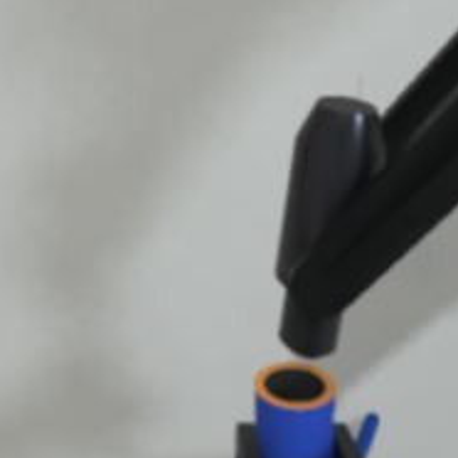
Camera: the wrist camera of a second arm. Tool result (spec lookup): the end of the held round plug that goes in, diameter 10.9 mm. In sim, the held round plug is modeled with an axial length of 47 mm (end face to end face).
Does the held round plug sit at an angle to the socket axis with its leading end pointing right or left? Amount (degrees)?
Left, 7°
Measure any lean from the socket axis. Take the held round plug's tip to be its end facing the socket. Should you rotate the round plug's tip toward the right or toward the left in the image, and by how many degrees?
Toward the right, 7°
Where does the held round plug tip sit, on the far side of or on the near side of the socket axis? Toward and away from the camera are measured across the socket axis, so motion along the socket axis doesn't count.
Far side
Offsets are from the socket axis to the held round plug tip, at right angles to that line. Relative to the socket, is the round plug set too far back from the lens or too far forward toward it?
Too far back from the lens, 2.8 mm.
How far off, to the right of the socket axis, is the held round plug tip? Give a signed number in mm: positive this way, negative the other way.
2.0
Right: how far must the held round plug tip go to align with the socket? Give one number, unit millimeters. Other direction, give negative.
-2.0
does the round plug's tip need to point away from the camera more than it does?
no
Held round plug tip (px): [306, 346]
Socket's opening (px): [294, 384]
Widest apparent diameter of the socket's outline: 62 px
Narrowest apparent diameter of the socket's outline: 35 px
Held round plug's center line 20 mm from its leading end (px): [322, 248]
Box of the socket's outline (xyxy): [263, 367, 325, 403]
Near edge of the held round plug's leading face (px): [306, 358]
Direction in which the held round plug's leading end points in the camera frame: [-0.11, 0.96, 0.26]
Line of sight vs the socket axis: 58°
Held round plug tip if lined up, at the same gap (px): [295, 353]
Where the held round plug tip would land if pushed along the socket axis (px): [305, 377]
